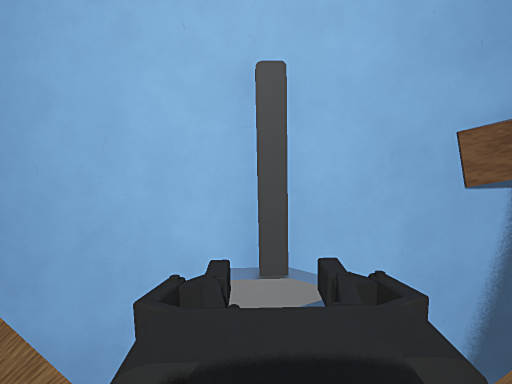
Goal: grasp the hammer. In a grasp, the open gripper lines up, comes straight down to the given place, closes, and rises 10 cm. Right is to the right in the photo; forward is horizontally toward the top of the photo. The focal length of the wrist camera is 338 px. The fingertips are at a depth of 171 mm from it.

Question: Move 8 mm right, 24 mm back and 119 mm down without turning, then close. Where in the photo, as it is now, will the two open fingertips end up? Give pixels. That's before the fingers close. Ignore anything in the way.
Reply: (248, 249) and (299, 248)

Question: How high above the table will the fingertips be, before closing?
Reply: 11 mm

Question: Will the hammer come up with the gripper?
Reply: Yes

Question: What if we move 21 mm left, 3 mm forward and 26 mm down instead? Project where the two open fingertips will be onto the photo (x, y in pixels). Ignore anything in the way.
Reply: (197, 254) and (273, 253)

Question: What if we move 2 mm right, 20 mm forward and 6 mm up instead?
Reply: (234, 241) and (325, 239)

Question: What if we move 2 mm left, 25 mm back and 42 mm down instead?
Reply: (231, 287) and (300, 286)

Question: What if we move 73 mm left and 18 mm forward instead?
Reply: (83, 242) and (172, 240)
